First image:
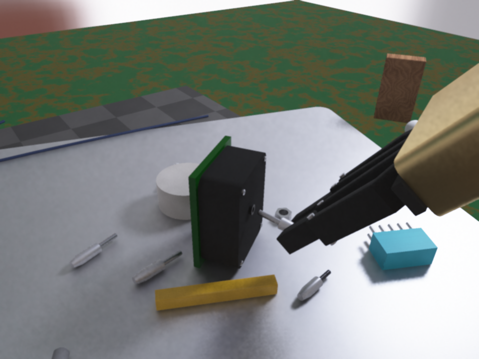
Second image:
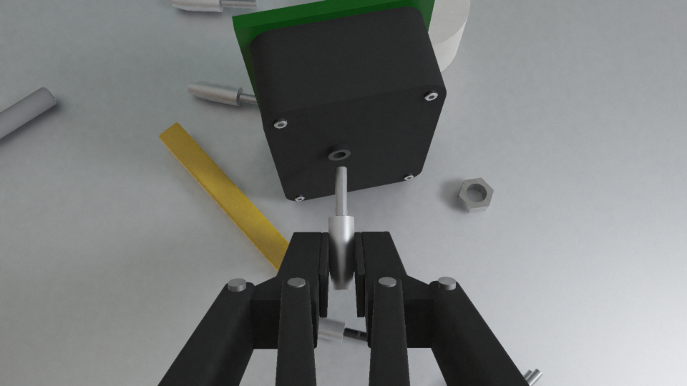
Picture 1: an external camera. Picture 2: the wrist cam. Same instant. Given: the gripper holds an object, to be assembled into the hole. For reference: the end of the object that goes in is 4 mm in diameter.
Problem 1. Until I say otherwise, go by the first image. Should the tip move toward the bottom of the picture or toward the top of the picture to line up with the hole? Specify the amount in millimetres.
0.7 mm up
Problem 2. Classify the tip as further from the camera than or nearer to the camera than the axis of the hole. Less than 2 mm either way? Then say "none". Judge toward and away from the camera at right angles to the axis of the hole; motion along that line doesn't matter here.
none
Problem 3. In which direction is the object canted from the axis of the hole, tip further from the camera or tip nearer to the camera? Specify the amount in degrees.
4° further
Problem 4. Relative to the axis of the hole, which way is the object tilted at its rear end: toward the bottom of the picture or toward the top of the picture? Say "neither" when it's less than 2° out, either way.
down
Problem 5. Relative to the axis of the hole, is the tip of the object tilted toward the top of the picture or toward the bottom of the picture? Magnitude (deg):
13° up
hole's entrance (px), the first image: (253, 209)
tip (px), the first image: (258, 211)
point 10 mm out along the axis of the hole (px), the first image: (266, 212)
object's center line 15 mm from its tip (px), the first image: (276, 221)
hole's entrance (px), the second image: (339, 155)
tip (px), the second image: (340, 166)
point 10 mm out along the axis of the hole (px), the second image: (345, 181)
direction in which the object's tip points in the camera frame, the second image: [-0.01, -0.97, 0.23]
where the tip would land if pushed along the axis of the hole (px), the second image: (338, 156)
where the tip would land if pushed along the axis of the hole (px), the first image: (253, 210)
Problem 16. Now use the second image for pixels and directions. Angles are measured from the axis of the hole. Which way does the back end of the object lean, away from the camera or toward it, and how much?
Away from the camera, 7 degrees.
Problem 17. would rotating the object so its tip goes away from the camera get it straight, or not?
yes
